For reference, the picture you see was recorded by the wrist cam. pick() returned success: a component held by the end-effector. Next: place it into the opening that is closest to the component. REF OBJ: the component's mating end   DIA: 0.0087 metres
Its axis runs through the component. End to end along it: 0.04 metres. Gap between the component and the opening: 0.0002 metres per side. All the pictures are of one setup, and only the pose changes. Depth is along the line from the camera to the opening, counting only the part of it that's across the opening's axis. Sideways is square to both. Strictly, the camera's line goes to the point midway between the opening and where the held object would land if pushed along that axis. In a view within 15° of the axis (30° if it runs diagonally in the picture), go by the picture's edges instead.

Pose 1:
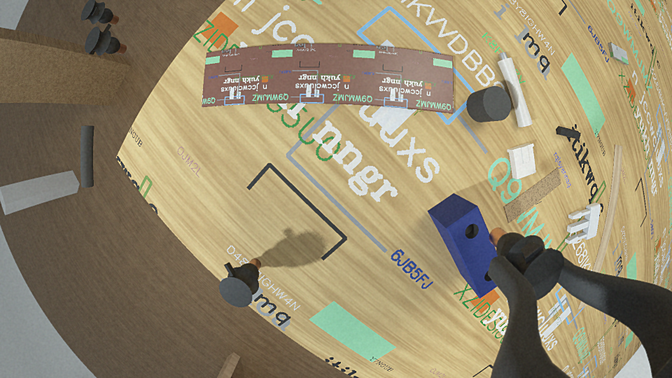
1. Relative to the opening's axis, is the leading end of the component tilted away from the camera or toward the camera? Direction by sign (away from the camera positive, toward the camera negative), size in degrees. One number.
1

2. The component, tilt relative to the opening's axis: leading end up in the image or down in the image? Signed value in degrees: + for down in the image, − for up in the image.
-3

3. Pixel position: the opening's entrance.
(471, 231)

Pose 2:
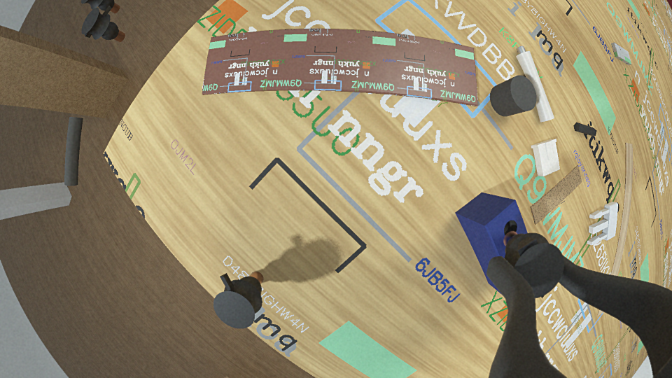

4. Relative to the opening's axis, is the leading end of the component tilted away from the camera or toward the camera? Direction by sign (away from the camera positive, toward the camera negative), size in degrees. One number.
19

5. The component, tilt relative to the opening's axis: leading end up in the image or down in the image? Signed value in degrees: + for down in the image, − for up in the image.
-8

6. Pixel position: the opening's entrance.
(510, 228)

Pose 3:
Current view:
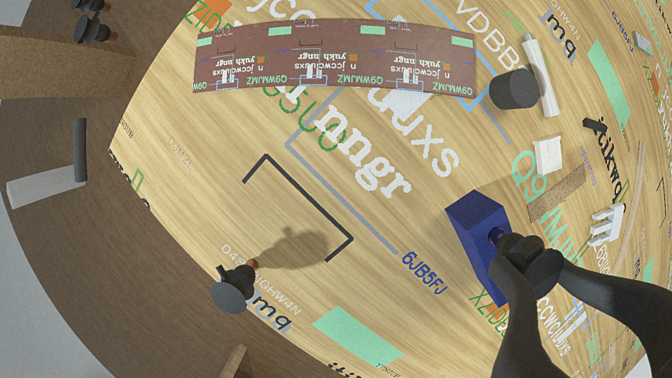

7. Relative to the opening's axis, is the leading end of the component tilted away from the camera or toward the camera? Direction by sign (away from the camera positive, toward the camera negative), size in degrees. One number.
0

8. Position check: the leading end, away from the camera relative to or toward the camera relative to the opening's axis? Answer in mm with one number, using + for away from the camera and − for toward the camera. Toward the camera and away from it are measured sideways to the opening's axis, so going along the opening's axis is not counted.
0.0

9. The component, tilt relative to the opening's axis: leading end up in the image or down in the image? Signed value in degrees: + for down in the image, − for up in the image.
0

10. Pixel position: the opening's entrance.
(495, 234)

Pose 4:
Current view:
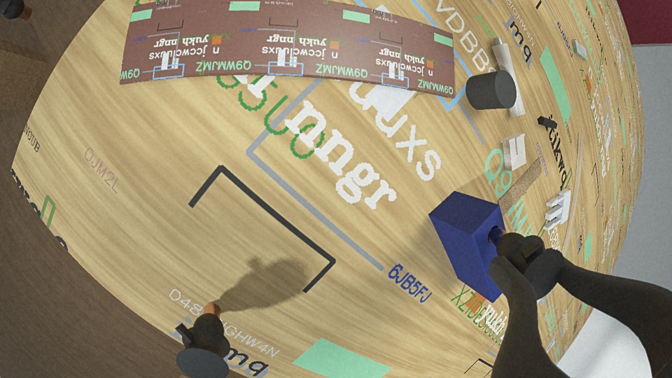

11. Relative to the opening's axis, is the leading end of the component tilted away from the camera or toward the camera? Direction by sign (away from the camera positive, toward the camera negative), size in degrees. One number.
18

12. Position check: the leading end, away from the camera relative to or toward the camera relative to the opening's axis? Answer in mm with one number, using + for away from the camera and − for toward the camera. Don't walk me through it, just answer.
0.0

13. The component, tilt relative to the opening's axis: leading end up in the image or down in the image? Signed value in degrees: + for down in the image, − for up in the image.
-10

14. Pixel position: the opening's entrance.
(493, 234)

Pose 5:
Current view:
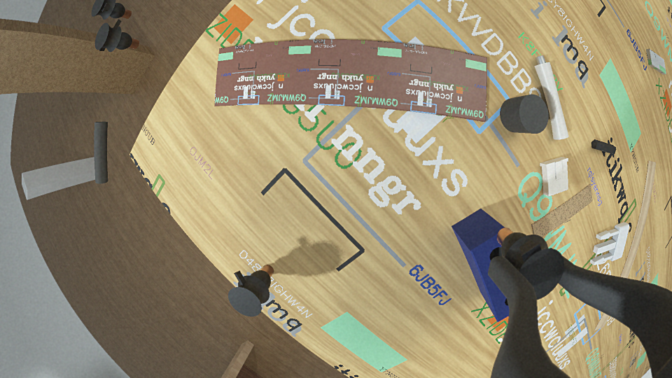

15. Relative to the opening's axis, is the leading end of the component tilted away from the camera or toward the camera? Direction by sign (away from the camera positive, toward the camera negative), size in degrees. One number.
5

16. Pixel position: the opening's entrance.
(497, 254)
